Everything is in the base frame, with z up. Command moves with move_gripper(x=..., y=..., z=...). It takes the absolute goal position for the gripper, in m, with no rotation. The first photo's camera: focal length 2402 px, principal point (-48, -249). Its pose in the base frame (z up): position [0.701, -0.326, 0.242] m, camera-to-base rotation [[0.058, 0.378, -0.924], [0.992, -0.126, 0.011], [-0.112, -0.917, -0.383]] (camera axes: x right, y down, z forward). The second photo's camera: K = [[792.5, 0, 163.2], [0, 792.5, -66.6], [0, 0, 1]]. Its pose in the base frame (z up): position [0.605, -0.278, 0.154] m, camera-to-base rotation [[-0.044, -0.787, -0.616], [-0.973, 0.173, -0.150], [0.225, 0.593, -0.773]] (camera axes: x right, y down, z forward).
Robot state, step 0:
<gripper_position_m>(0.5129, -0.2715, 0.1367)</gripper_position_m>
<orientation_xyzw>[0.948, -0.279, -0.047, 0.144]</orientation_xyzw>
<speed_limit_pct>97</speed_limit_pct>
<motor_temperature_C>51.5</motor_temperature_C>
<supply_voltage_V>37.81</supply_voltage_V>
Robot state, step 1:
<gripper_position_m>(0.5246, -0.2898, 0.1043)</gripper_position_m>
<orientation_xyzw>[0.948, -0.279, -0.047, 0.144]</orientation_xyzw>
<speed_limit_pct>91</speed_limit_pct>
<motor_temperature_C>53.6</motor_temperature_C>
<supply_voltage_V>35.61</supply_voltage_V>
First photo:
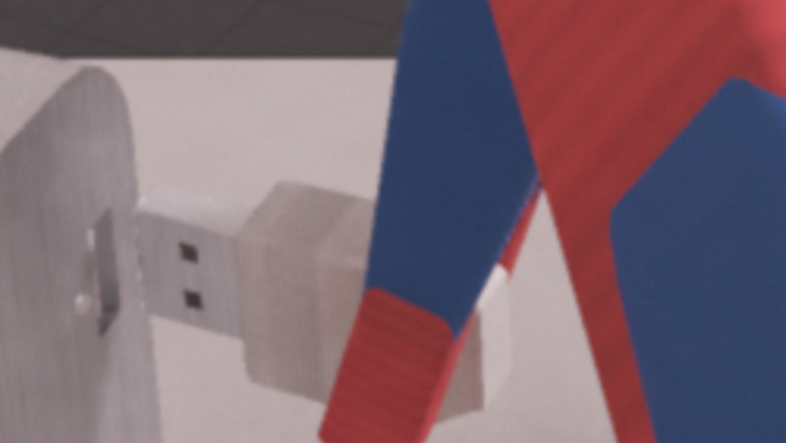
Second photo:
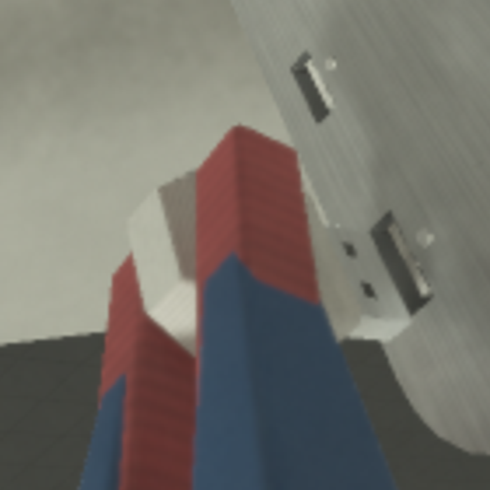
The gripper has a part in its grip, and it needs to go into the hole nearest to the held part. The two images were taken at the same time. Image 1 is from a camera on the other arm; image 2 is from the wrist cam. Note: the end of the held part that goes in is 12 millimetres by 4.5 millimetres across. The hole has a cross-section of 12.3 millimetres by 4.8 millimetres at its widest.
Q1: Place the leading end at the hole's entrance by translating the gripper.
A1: move_gripper(x=0.5234, y=-0.2941, z=0.1015)

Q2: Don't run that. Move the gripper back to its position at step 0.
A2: move_gripper(x=0.5129, y=-0.2715, z=0.1367)

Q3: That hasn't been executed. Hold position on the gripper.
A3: move_gripper(x=0.5246, y=-0.2898, z=0.1043)

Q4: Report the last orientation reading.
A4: [0.948, -0.279, -0.047, 0.144]
